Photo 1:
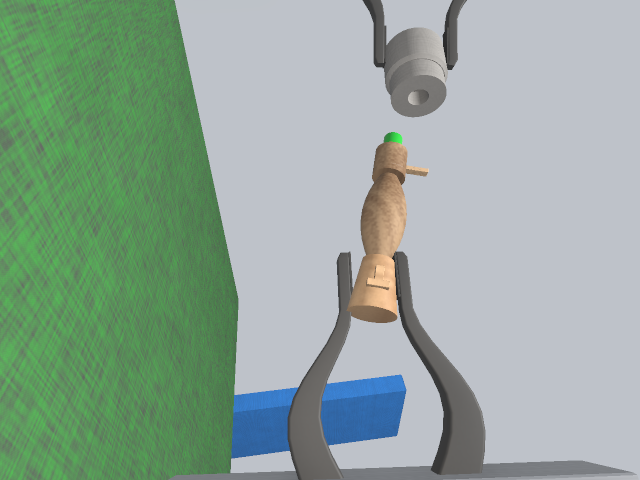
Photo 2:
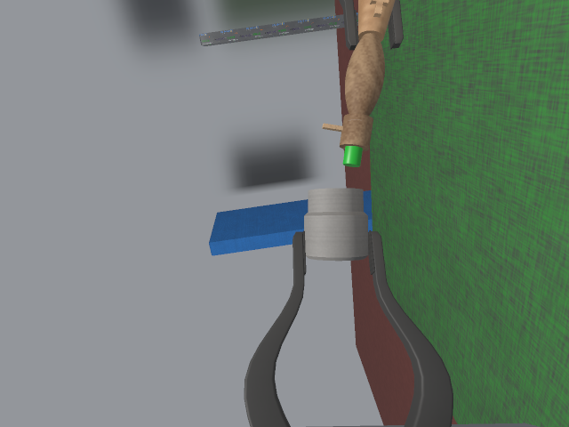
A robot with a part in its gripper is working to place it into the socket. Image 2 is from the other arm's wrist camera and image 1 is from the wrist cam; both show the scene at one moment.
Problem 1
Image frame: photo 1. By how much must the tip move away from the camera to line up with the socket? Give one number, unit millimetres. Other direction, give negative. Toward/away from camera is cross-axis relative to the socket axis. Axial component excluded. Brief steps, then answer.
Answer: Photo 1: tip at (393, 138), socket at (418, 97)
Photo 2: tip at (351, 165), socket at (335, 190)
Let g be the gap along the axis, d the offset away from photo 1's camera, and s the offset to the right in photo 1
s ≈ -10.4 mm
In photo 1 it looks 12.2 mm out along the axis: 0.7 g + 0.71 d + 0.03 s = 12.2
In photo 2 it looks 9.6 mm out along the axis: 1.0 g - 0.08 d + 0.04 s = 9.6
Solving: g = 10.6 mm, d = 7.2 mm
Final answer: -7.2
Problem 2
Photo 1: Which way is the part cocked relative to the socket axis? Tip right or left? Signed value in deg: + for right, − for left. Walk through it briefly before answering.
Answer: Tip at (393, 138)
50 mm back along its center line: (378, 259)
If it were straight, that would be at (404, 262)
The difference has a component of 24.7 px left
At about 3.25 px/mm, that's 24.7 / 3.25 = 7.6 mm
Its rear end leans asin(7.6 / 50) = 9° that way, so its tip points right
Final answer: 9
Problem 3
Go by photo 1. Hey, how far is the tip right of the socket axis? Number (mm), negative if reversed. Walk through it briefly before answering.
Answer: Tip at (393, 138), socket at (418, 97)
Gap along the axis ≈ 10.6 mm
Pushed straight in, it lands at (391, 116)
Its miss has a component of 29.0 px left
Scale that way ≈ 2.79 px/mm
Offset = 29.0 / 2.79 = 10.4 mm
Final answer: -10.4
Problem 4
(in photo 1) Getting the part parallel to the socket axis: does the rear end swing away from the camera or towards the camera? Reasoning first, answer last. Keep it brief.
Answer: Tip at (393, 138)
50 mm back along its center line: (378, 259)
If it were straight, that would be at (404, 262)
The difference has a component of 3.3 px towards the camera
At about 1.35 px/mm, that's 3.3 / 1.35 = 2.4 mm
Its rear end leans asin(2.4 / 50) = 3° that way, so its tip points away from the camera
Final answer: away
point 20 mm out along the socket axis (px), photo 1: (424, 140)
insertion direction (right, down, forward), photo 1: [0.02, -0.89, 0.46]
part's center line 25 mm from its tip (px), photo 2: (361, 101)
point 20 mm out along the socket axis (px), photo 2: (334, 134)
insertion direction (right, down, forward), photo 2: [0.01, 1.00, -0.02]
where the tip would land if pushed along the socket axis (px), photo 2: (351, 192)
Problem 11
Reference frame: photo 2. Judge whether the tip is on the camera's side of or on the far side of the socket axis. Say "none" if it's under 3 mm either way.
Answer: far side
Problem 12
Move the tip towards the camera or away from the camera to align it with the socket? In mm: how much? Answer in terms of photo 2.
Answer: 11.2 mm towards
